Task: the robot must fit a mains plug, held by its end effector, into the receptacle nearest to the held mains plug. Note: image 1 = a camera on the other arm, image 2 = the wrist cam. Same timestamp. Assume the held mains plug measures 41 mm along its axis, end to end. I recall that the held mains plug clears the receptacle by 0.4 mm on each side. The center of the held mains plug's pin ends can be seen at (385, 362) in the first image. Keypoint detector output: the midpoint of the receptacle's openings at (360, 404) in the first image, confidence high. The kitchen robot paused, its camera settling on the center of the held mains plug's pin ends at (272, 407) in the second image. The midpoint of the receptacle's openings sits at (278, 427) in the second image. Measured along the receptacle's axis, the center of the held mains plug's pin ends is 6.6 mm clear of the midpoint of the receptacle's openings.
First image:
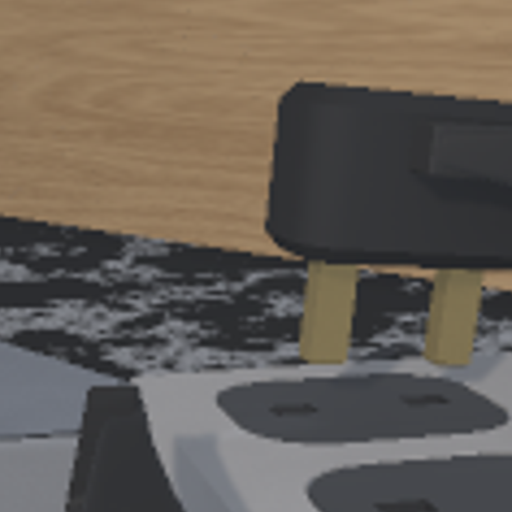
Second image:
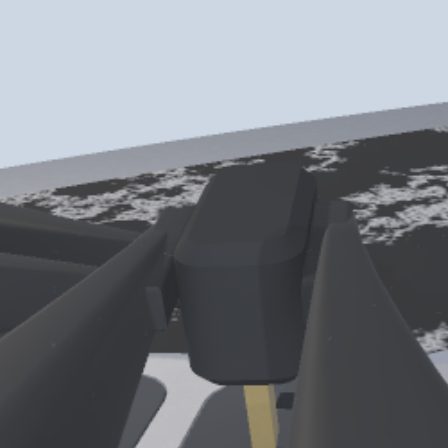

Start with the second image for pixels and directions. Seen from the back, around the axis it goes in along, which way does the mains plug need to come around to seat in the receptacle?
Clockwise
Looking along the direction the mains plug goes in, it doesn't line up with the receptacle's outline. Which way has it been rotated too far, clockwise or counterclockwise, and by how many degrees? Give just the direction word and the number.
counterclockwise 5
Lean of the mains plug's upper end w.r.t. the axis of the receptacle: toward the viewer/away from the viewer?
Toward
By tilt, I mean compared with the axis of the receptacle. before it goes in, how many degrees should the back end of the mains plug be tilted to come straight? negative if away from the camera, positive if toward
-5°
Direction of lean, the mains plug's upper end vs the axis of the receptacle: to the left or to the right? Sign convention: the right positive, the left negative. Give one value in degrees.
-1
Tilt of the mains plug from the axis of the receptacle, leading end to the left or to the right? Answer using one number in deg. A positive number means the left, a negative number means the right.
-1
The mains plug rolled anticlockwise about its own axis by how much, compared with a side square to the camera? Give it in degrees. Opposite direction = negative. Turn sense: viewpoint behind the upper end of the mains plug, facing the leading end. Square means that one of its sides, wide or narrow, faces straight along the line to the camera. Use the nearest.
-9
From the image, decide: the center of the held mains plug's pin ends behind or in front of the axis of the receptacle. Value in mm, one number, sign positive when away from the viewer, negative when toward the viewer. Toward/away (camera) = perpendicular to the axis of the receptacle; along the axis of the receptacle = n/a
-3.9
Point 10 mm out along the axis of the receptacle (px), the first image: (362, 343)
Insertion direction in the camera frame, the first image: [-0.01, 0.96, 0.29]
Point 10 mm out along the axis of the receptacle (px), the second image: (274, 381)
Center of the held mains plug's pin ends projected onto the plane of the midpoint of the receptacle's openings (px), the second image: (275, 437)
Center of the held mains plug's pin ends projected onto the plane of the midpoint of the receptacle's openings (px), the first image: (383, 403)
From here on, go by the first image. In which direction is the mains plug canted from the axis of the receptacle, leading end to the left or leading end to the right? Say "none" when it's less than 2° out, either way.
Left
